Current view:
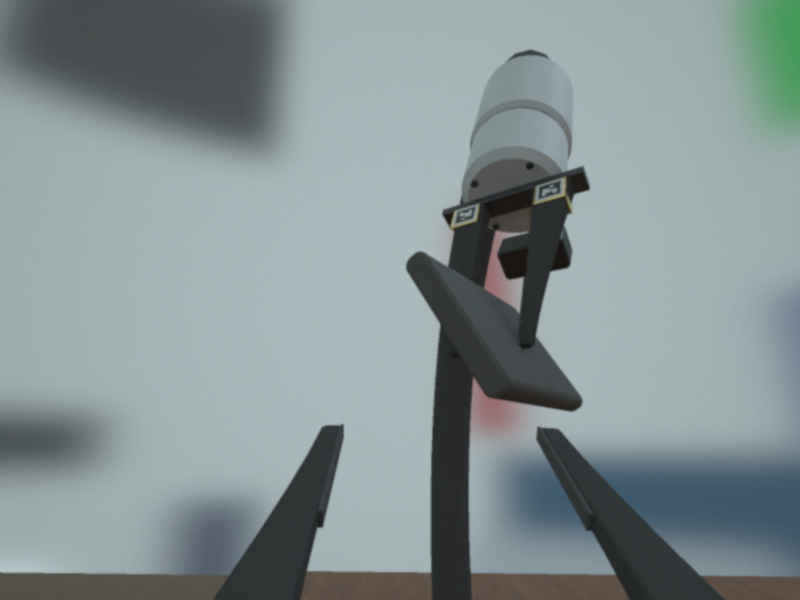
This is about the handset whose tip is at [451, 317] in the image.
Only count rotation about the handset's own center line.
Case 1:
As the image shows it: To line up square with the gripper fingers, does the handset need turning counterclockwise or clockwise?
Clockwise
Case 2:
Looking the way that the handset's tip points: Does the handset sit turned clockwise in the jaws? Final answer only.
Yes
